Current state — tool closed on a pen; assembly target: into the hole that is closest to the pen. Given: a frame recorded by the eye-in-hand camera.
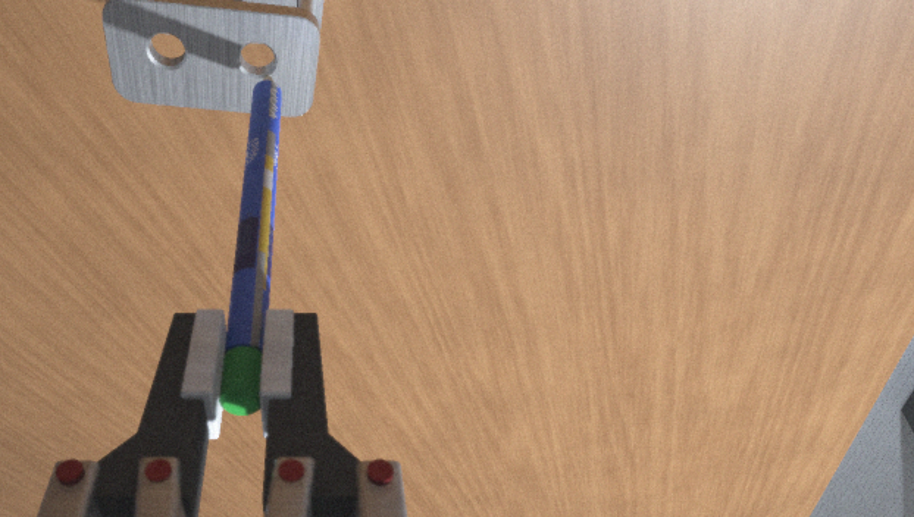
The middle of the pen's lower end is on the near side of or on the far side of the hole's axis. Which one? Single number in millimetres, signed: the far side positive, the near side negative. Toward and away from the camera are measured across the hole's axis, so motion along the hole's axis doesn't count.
2
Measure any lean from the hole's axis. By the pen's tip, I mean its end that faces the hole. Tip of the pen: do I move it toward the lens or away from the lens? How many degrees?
Toward the lens, 5°
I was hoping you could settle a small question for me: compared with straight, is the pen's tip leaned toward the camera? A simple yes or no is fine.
No
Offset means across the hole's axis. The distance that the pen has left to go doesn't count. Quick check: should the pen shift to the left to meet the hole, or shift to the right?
It should shift to the left.
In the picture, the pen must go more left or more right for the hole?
More left
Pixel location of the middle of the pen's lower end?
(268, 75)
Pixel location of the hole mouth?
(257, 60)
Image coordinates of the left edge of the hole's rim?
(239, 58)
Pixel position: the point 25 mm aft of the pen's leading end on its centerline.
(265, 118)
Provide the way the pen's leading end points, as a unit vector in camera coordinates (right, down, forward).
[0.00, -0.78, 0.63]
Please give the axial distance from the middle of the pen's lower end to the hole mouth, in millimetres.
4
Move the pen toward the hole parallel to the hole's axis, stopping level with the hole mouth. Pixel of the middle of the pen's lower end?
(269, 68)
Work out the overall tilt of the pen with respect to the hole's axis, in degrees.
5
